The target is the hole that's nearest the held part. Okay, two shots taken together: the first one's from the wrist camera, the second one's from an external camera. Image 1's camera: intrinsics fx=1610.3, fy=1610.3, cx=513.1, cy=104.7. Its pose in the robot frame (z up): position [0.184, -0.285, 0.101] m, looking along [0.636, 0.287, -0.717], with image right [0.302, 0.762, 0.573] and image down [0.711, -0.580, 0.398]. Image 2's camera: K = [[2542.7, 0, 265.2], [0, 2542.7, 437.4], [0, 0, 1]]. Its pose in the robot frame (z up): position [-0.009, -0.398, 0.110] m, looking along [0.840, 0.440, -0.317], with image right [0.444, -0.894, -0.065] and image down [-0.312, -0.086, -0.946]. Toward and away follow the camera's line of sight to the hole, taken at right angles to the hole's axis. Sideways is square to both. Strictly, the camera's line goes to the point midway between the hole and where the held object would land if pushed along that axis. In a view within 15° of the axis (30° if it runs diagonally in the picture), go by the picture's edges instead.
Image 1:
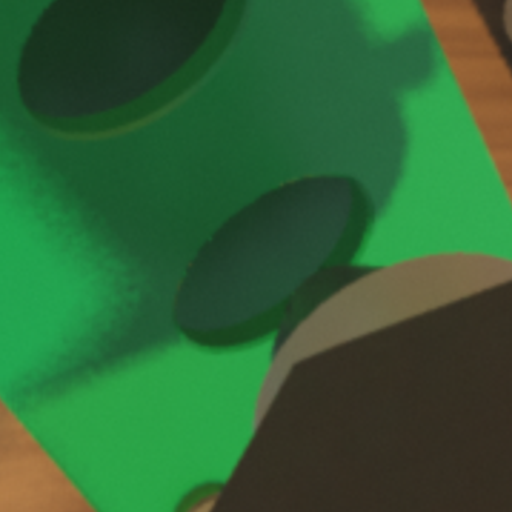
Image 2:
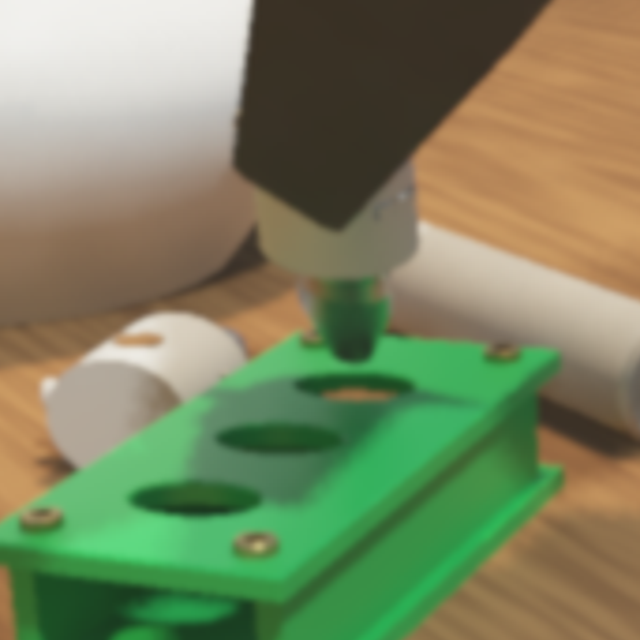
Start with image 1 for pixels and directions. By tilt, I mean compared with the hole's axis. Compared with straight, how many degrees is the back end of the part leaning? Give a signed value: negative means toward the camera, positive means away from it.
-13.6°
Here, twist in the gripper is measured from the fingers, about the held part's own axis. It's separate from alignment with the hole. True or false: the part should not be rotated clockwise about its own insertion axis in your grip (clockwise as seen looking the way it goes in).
True
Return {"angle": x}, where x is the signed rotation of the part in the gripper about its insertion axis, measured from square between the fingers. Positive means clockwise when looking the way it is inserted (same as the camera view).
{"angle": 20.6}
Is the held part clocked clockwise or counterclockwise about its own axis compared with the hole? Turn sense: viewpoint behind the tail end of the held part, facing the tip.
Clockwise
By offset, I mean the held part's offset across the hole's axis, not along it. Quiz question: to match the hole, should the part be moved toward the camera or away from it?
Toward it
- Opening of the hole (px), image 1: (276, 263)
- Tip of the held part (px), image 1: (333, 295)
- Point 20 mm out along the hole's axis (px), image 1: (437, 424)
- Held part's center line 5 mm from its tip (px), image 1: (359, 323)
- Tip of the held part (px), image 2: (350, 353)
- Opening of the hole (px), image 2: (355, 384)
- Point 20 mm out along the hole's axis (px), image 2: (345, 223)
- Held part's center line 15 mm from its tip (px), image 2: (339, 244)
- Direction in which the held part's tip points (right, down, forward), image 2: [0.10, 0.84, 0.53]
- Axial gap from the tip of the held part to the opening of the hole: 2.9 mm
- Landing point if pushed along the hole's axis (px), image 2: (351, 376)
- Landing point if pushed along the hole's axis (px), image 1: (312, 274)
